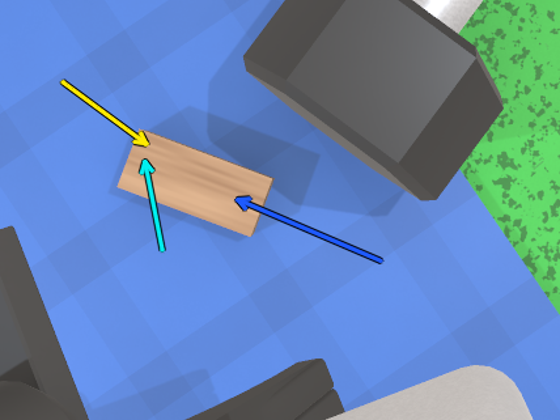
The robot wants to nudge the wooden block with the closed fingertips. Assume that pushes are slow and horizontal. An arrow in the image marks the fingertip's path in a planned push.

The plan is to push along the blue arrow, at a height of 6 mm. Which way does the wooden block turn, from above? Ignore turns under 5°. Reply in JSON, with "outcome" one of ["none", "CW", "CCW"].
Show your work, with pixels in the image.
The push goes from (380, 260) to (237, 199).
In the image, it goes mostly left.
The center of mass is at (197, 182).
The push's line passes through the center of mass.
Pushing left, through the center of mass, slides it with almost no turn.
Answer: {"outcome": "none"}
